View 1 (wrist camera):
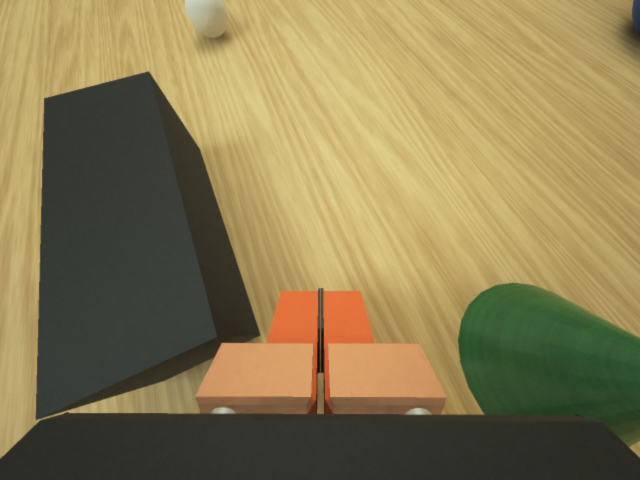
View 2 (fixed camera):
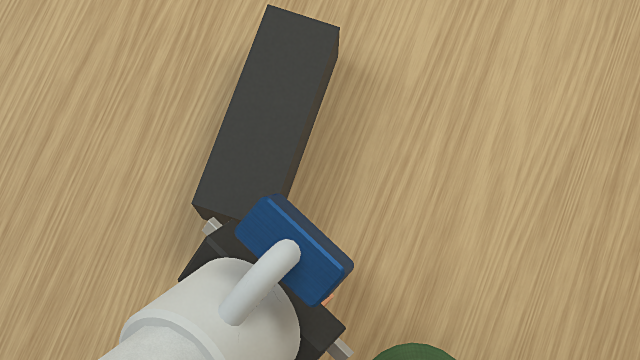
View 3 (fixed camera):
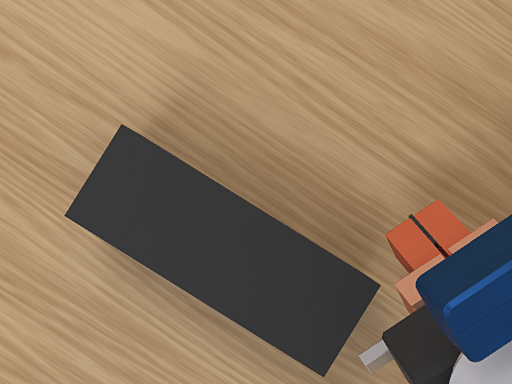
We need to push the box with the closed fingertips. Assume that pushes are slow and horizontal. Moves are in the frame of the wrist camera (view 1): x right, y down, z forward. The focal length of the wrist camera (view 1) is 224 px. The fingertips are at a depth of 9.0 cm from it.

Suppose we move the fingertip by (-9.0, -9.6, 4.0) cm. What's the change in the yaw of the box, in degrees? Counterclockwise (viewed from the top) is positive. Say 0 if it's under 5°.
10

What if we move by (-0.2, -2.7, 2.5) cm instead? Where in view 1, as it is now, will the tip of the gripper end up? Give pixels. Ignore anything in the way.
(316, 240)

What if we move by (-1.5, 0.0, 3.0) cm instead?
(292, 291)
